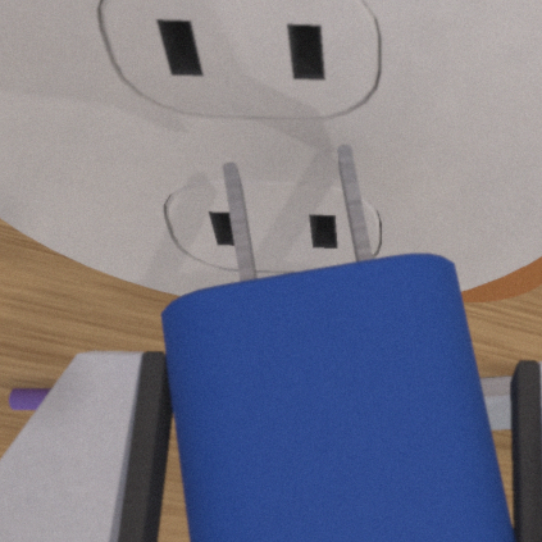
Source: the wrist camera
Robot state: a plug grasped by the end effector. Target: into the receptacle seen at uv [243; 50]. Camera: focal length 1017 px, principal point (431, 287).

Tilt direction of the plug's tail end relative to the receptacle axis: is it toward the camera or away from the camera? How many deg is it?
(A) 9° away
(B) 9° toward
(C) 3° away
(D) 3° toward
A
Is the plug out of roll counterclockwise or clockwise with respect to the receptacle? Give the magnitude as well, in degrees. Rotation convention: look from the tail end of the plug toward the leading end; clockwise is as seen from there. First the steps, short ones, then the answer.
Across its leading end, its midline runs from (225, 174) to (350, 154)
Matched to the receptacle, that would run from (225, 174) to (350, 154)
So it's rolled about 0°
Answer: 0°
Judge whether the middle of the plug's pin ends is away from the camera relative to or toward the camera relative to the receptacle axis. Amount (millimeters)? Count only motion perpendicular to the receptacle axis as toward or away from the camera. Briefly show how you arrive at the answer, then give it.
Leading end at (288, 164), receptacle at (243, 50)
Gap along the axis ≈ 3.0 mm
Pushed straight in, it lands at (290, 142)
Its miss has a component of 84.3 px away from the camera
Scale that way ≈ 5.91 px/mm
Offset = 84.3 / 5.91 = 14.3 mm
Answer: away, 14.3 mm
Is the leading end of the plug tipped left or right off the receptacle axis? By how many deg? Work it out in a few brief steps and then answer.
Leading end at (288, 164)
30 mm back along its center line: (333, 423)
If it were straight, that would be at (265, 412)
The difference has a component of 71.9 px right
At about 9.9 px/mm, that's 71.9 / 9.9 = 7.3 mm
Its tail end leans asin(7.3 / 30) = 14° that way, so its leading end points left
Answer: left, 14°
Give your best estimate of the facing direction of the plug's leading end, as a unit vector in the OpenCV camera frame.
[-0.20, -0.94, 0.29]
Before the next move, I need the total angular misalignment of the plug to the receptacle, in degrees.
17°
